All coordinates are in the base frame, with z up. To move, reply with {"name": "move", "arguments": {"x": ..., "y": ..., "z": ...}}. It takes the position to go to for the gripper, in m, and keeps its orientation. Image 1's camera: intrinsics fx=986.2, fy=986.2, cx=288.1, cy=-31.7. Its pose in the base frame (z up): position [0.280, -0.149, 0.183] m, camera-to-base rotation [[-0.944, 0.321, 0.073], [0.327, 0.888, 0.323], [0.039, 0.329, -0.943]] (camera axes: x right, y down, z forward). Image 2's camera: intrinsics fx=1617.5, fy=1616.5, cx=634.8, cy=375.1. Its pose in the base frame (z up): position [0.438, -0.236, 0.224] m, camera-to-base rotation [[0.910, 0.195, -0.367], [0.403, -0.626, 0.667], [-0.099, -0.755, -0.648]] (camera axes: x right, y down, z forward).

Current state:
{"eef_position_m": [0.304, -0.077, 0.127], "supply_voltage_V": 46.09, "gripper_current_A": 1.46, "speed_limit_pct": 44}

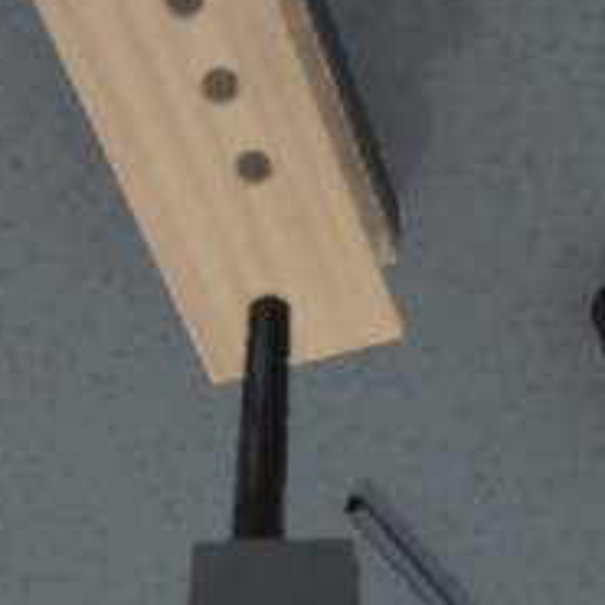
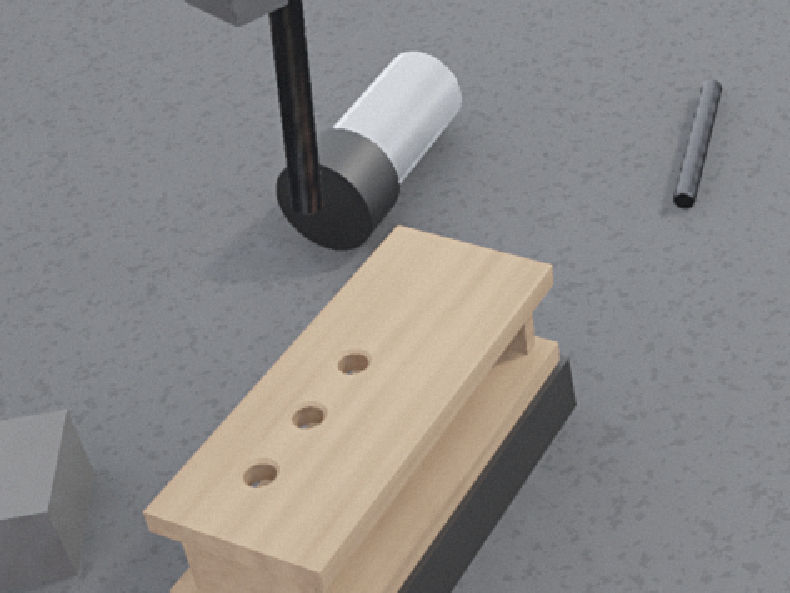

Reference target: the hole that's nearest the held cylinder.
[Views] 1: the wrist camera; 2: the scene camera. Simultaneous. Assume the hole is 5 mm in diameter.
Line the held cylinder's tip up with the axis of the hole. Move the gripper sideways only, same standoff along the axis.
{"name": "move", "arguments": {"x": 0.308, "y": -0.078, "z": 0.127}}

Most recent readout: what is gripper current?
1.46 A
